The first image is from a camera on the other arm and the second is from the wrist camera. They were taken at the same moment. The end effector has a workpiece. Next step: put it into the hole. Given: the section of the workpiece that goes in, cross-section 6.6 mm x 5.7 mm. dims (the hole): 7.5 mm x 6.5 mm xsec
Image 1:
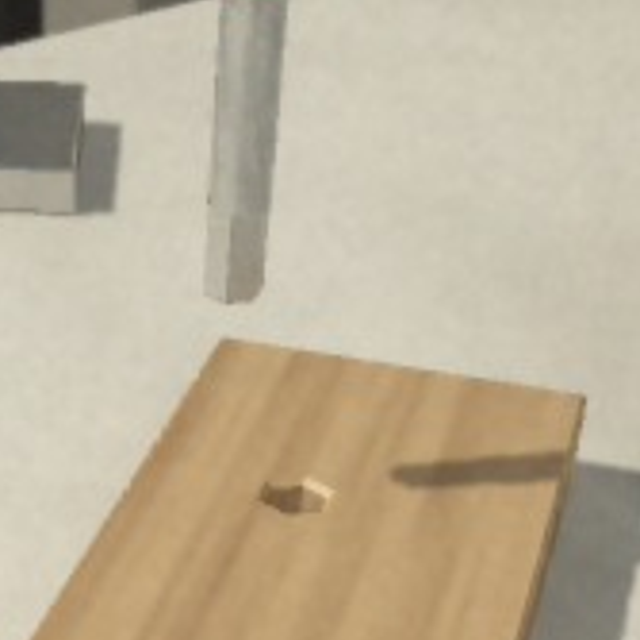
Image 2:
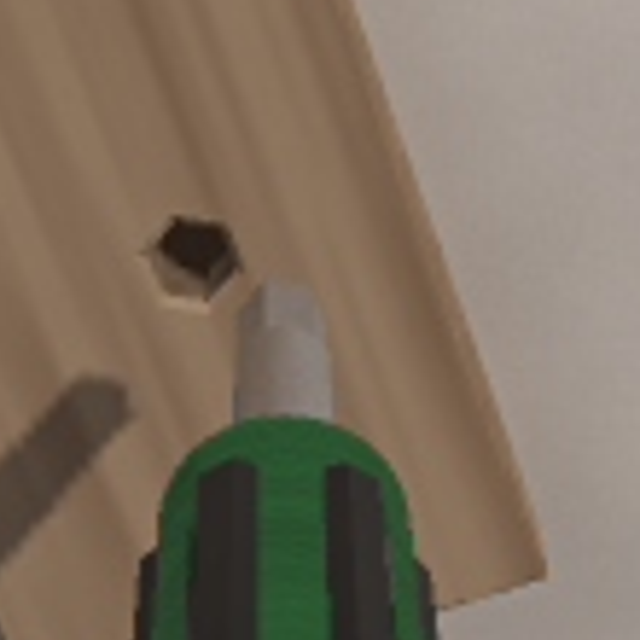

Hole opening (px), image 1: [295, 495]
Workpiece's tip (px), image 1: [232, 293]
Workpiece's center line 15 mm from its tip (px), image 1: [242, 155]
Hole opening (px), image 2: [191, 264]
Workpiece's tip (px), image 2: [281, 317]
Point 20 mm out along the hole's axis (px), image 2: [184, 358]
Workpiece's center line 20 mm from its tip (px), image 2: [282, 427]
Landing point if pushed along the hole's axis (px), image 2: [280, 208]
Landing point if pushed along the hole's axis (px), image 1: [218, 491]

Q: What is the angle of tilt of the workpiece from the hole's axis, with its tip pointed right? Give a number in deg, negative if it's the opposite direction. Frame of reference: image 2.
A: 0.0

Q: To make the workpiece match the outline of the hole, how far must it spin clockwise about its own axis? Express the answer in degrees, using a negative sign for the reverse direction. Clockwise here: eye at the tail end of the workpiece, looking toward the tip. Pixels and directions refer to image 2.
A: 0.0

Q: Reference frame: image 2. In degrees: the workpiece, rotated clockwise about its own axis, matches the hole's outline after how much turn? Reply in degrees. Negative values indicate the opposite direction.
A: 0.0

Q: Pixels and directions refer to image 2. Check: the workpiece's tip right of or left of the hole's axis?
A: Right

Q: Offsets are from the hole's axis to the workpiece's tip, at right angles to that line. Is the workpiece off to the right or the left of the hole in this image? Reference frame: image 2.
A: The right

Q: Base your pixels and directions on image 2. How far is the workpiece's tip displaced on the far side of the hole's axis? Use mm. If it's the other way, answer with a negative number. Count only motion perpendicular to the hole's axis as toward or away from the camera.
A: -5.1

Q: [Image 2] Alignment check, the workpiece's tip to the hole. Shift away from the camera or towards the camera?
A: Away

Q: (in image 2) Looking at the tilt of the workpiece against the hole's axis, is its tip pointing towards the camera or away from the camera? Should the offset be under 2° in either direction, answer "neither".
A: neither
